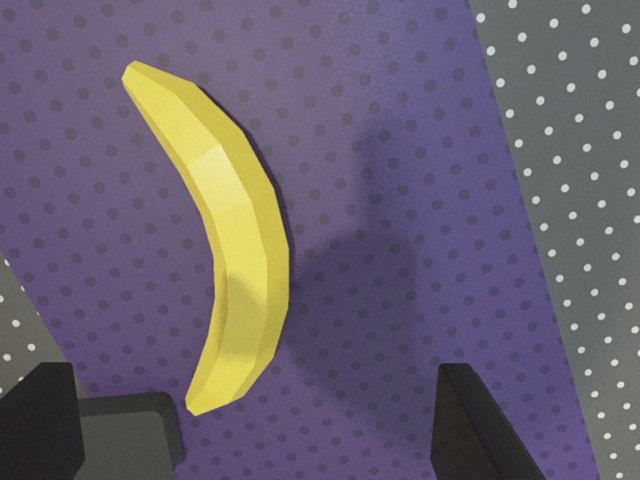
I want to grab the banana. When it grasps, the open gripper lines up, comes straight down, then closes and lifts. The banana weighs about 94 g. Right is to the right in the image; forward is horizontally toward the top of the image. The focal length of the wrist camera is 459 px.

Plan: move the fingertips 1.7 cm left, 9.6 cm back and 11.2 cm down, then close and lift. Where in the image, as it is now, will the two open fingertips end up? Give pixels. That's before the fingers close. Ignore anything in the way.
(181, 441) and (327, 441)

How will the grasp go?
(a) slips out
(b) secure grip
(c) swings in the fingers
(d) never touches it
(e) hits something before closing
d
